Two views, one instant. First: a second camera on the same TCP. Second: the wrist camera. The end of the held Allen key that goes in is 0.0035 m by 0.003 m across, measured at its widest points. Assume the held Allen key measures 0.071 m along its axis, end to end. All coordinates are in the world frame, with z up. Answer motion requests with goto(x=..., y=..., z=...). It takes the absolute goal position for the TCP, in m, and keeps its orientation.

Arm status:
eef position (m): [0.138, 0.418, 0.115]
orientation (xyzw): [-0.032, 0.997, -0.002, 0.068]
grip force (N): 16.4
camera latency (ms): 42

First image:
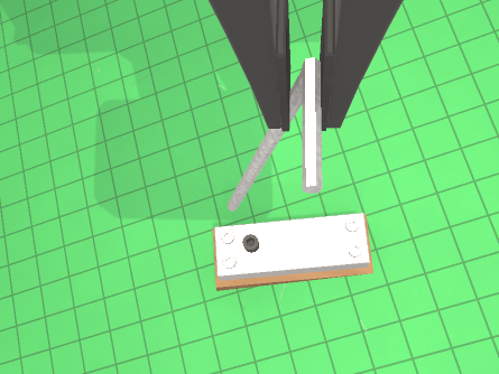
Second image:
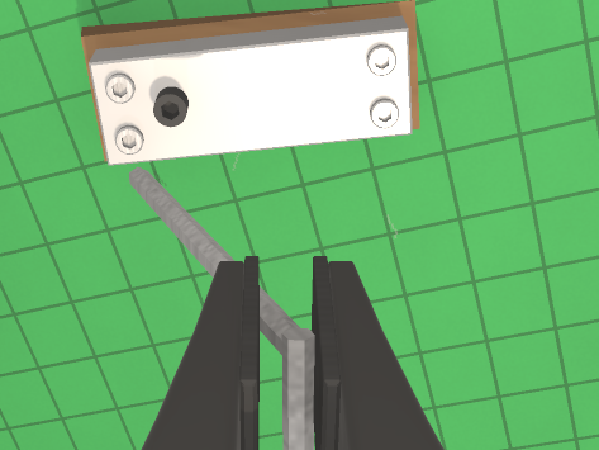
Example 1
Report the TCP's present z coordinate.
0.115

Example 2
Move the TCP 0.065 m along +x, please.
goto(x=0.203, y=0.418, z=0.115)
